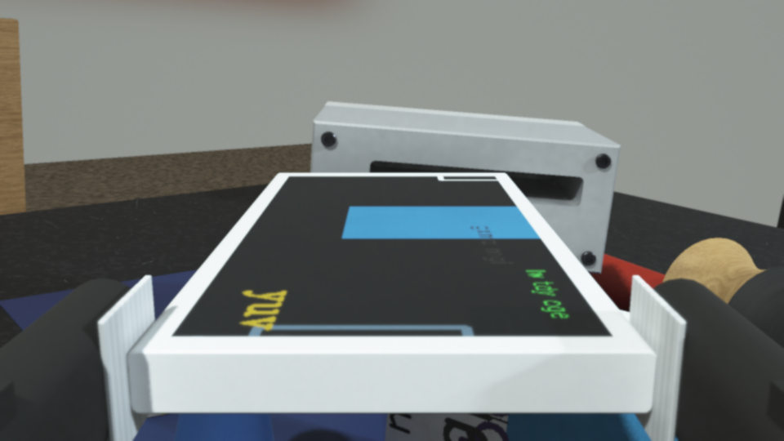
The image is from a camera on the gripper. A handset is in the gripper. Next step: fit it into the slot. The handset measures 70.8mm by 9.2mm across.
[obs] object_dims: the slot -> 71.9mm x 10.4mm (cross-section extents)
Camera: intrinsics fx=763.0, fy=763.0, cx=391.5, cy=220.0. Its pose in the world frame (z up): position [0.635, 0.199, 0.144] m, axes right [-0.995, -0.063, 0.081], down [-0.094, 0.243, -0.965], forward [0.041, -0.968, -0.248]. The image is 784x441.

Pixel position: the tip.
(392, 187)

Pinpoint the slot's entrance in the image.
(476, 183)

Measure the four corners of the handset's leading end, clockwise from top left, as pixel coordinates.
(276, 172), (507, 172), (506, 202), (277, 202)

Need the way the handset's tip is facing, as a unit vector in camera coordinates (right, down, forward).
[0.00, -0.23, 0.97]

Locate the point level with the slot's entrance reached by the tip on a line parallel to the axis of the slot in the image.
(391, 174)

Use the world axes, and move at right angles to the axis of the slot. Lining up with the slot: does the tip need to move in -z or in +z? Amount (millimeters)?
-z, 1 mm

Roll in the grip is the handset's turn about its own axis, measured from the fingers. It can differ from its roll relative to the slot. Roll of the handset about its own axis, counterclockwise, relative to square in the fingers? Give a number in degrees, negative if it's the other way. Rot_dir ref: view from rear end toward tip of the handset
0

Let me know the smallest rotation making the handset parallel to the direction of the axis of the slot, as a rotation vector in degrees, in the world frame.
[-1, 0, 0]

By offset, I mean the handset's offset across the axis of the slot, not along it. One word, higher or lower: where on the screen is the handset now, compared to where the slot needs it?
higher

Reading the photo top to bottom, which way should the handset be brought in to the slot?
Toward the bottom

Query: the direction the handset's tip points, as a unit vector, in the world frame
[0.06, -1.00, -0.01]

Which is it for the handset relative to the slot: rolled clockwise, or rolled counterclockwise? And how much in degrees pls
counterclockwise, 5°

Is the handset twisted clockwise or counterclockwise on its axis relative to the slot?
counterclockwise

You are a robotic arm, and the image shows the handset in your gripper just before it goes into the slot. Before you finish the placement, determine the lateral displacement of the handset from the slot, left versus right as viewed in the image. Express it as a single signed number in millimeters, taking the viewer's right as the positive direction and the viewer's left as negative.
-28 mm

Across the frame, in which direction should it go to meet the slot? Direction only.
right

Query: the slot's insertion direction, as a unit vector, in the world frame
[0.06, -1.00, 0.00]

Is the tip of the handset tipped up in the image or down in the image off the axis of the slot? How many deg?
down, 1°

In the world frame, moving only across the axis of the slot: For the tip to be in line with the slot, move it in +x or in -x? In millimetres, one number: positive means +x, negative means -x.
-28
